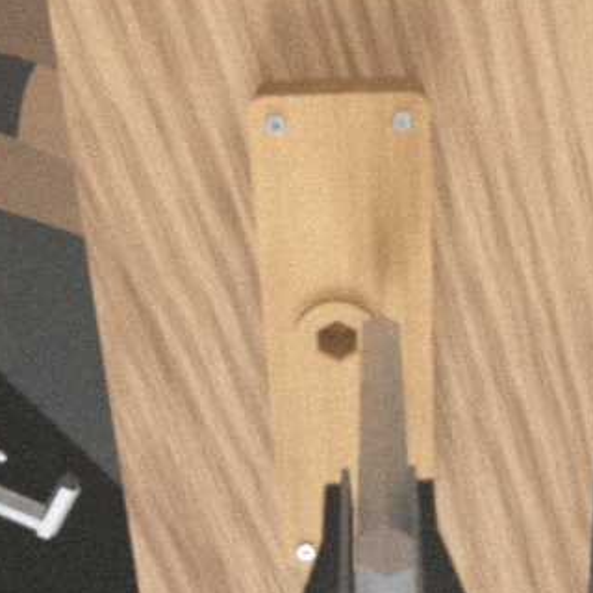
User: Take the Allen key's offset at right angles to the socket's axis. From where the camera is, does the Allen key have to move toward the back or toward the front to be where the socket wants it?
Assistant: back
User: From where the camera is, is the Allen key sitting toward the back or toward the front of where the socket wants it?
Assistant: front
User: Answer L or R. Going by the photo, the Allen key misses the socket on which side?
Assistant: R
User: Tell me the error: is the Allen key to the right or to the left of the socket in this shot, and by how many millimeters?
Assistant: To the right, 9 millimeters
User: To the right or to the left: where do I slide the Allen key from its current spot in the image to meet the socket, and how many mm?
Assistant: To the left, 9 mm
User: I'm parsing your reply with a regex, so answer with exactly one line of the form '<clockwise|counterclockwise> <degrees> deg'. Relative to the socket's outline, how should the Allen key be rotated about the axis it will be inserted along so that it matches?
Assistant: counterclockwise 5.3 deg
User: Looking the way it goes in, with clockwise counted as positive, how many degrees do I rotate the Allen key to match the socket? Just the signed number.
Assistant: -5.3
